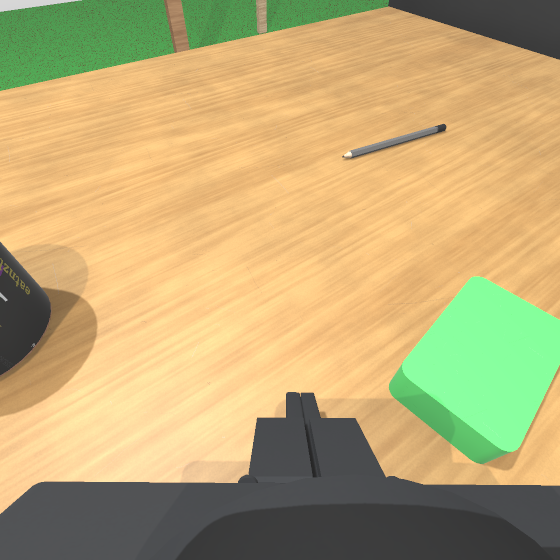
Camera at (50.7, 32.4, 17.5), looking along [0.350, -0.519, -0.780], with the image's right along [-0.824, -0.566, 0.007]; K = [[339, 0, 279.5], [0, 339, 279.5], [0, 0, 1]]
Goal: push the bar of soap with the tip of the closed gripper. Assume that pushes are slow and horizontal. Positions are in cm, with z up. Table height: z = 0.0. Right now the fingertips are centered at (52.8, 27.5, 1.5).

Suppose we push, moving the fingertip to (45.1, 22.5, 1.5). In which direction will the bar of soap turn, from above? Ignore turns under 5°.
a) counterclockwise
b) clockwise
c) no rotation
a
